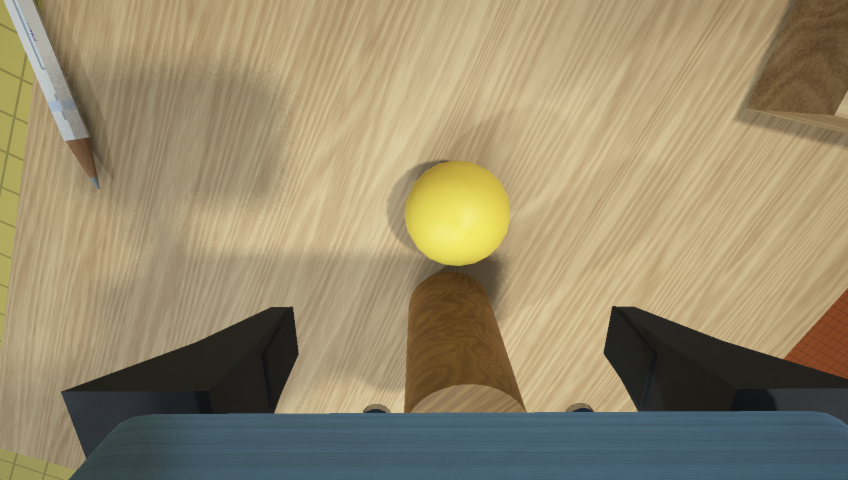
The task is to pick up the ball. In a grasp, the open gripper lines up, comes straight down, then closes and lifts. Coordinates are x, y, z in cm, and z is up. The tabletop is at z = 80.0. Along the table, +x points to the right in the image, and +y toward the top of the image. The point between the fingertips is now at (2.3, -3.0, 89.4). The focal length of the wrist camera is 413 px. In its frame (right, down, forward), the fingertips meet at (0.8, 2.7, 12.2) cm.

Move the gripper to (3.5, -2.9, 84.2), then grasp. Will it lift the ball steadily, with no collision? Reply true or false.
false

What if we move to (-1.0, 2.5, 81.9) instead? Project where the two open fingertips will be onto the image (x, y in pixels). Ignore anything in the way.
(252, 117) and (472, 118)

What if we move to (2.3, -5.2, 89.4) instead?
(303, 390) and (596, 389)

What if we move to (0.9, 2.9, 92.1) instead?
(140, 133) and (638, 135)

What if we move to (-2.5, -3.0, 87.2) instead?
(173, 294) and (440, 294)

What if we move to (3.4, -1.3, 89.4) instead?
(329, 276) and (656, 276)

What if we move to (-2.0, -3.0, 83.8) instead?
(229, 256) and (448, 256)

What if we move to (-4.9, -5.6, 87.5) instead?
(116, 363) and (372, 363)
